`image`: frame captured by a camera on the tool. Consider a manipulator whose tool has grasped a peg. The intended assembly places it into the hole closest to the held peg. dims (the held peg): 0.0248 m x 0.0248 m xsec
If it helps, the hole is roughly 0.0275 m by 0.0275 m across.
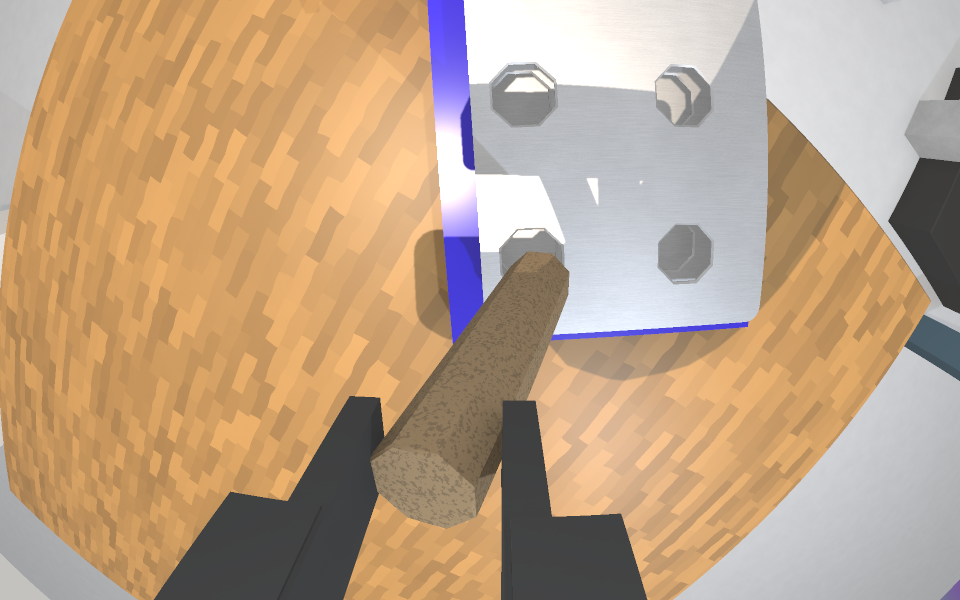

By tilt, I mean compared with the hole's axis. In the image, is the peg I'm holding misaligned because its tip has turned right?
Yes
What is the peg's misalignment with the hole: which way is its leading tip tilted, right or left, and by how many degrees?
Right, 17 degrees
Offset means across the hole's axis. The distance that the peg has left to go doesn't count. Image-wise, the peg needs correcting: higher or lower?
Higher
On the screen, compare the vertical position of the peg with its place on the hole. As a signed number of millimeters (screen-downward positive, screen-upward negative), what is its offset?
+4 mm
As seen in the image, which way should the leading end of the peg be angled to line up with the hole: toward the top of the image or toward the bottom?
bottom
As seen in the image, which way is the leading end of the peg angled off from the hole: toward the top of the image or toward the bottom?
top
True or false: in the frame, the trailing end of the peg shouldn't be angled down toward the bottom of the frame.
True
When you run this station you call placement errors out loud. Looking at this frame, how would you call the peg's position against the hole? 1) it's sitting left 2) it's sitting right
2
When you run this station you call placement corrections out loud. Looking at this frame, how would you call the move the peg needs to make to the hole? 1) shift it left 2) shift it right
1
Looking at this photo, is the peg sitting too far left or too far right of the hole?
It's sitting too far right.
